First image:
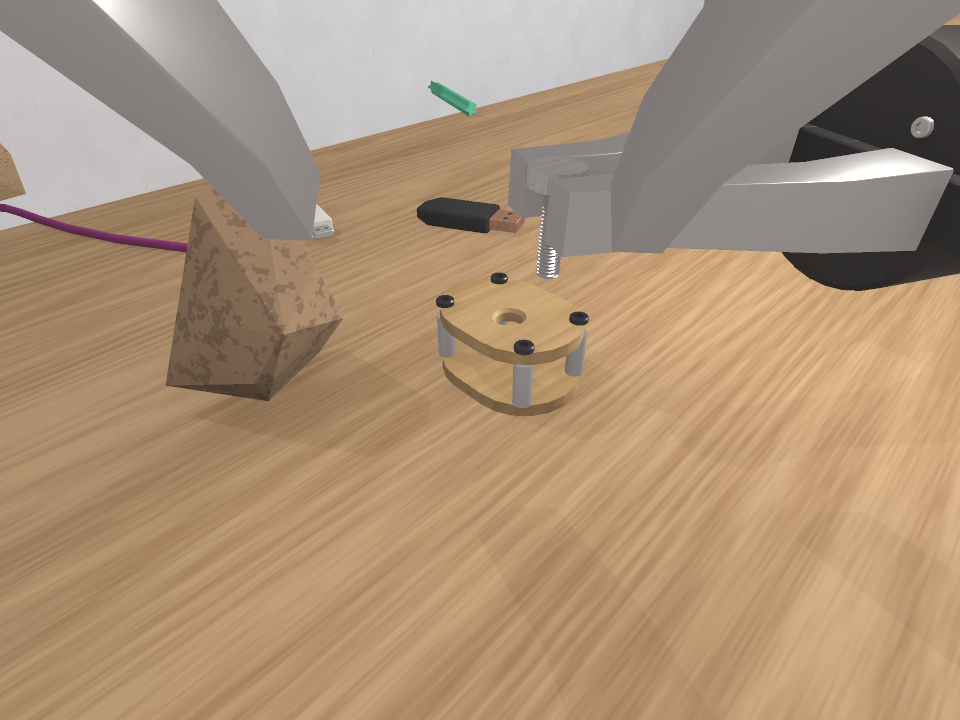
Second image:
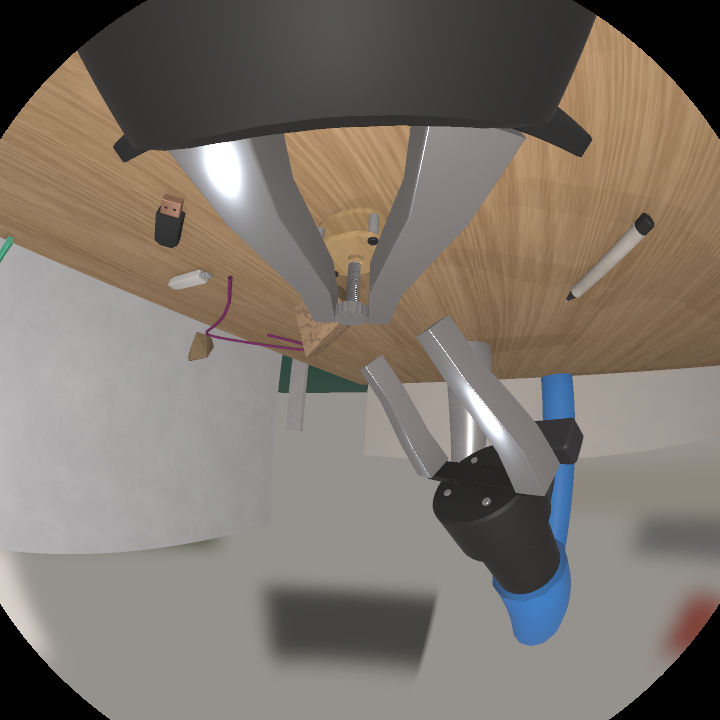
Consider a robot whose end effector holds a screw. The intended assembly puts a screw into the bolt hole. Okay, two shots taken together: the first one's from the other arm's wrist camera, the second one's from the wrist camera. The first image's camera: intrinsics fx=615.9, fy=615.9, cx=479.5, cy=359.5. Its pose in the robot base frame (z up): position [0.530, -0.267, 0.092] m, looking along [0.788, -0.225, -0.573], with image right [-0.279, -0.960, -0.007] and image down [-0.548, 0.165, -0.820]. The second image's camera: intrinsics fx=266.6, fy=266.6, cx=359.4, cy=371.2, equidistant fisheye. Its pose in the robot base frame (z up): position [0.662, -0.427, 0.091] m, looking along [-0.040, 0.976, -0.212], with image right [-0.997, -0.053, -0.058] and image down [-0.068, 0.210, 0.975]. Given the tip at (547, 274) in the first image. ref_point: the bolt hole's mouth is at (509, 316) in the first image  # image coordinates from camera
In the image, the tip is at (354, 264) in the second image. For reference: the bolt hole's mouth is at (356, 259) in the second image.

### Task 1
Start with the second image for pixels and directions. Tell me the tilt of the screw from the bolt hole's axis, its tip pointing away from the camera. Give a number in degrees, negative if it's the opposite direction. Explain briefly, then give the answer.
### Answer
Tip at (354, 264)
20 mm back along its center line: (352, 301)
If it were straight, that would be at (351, 302)
The difference has a component of 0.7 px towards the camera
At about 1.05 px/mm, that's 0.7 / 1.05 = 0.7 mm
Its tail end leans asin(0.7 / 20) = 2° that way, so its tip points away from the camera
Final answer: 2
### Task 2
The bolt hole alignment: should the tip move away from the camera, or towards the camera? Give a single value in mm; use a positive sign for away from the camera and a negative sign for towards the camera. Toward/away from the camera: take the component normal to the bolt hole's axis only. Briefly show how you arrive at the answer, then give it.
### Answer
The second image: tip at (354, 264), bolt hole at (356, 259)
The first image: tip at (547, 274), bolt hole at (509, 316)
Let g be the gap along the axis, d the offset away from the second image's camera, and s the offset to the right in the second image
s ≈ -0.5 mm
In the second image it looks 2.6 mm out along the axis: 0.81 g + 0.59 d = 2.6
In the first image it looks 9.5 mm across the axis (right is positive): -0.95 d + 0.32 s = 9.5
Solving: g = 10.6 mm, d = -10.2 mm
Final answer: 10.2
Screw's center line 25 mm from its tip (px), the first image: (557, 178)
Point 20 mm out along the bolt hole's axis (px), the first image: (511, 246)
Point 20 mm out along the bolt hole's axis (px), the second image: (353, 292)
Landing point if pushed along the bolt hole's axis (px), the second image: (356, 247)
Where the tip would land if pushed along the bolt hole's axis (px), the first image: (545, 310)
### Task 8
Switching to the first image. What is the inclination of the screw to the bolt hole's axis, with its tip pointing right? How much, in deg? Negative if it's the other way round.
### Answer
-2
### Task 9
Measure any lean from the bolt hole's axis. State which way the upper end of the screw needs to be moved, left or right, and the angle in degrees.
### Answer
Left, 2 degrees
